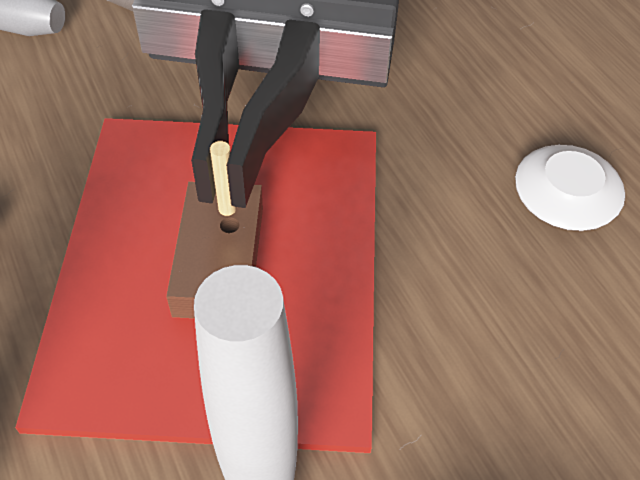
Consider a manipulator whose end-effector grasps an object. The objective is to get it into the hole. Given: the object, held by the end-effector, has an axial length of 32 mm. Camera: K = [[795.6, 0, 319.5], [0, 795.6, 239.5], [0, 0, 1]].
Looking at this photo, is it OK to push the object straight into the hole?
Yes. It's lined up and straight, so slide it straight in.
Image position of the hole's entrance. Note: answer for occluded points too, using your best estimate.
(229, 225)
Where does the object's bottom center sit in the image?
(227, 208)
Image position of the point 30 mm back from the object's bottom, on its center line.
(220, 152)
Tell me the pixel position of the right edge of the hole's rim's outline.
(239, 224)
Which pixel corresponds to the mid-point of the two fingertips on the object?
(219, 184)
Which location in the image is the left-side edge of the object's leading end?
(218, 209)
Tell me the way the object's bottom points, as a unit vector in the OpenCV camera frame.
[-0.02, 0.58, 0.81]
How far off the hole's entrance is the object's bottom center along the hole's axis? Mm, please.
10.2 mm
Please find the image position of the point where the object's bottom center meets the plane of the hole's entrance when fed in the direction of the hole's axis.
(229, 225)
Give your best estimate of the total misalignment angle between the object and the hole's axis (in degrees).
0°
